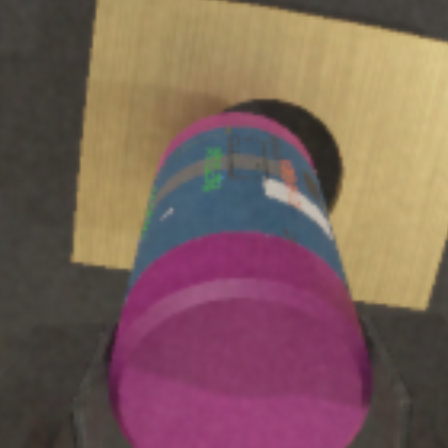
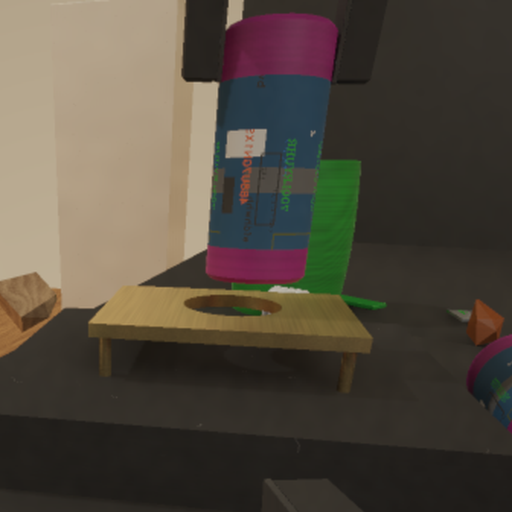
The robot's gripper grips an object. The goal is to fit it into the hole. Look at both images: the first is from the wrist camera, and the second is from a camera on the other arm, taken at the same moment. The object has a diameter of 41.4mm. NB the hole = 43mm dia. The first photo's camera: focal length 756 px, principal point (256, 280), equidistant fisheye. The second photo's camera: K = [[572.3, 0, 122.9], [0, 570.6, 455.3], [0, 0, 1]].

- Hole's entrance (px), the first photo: (265, 176)
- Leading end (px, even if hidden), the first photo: (235, 187)
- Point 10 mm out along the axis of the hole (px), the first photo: (266, 188)
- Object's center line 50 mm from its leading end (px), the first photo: (237, 282)
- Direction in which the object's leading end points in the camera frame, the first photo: [-0.03, -0.48, 0.88]
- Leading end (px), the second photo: (253, 278)
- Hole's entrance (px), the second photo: (232, 304)
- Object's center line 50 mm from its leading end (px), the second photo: (267, 147)
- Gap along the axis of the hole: 11.5 mm
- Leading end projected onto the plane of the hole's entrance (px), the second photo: (250, 305)
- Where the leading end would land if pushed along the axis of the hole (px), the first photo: (235, 174)

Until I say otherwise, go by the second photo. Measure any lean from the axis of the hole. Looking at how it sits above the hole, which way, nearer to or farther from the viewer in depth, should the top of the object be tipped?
Toward the viewer

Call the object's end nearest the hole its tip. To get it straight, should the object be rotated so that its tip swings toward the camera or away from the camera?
Away from the camera
